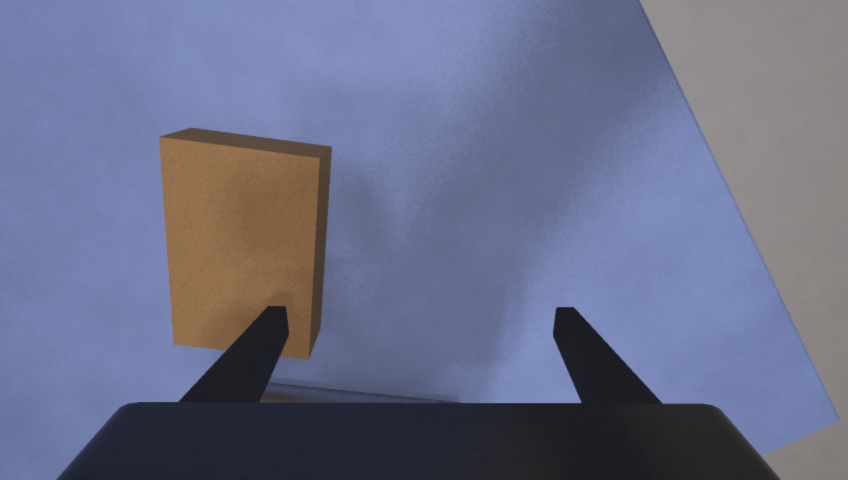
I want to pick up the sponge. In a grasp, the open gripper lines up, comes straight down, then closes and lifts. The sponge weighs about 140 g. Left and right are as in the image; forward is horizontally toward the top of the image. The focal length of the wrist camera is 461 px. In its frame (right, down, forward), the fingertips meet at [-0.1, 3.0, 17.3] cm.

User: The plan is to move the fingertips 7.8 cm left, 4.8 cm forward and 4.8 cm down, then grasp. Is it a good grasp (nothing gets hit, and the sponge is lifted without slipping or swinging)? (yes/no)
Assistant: yes

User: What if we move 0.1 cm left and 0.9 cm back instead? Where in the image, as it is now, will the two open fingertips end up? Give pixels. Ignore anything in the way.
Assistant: [287, 339] and [549, 340]

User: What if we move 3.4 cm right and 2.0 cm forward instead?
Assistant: [376, 270] and [654, 271]
